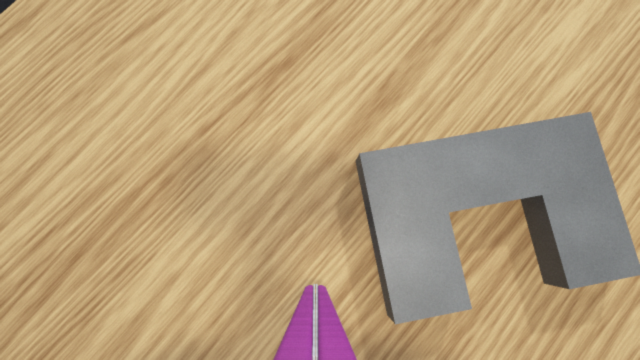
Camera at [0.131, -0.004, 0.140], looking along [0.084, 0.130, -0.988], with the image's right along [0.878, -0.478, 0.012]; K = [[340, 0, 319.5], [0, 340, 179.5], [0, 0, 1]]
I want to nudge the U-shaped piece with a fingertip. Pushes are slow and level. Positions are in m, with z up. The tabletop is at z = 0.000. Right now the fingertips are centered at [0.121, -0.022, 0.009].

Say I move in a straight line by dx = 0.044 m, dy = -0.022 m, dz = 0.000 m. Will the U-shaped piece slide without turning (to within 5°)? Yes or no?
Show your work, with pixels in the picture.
The push goes from [315, 289] to [447, 285].
In the picture, it goes mostly right.
The center of mass is at [486, 203].
The push's line passes below the center of mass.
Pushing right, below the center of mass, turns it counterclockwise.
Answer: No
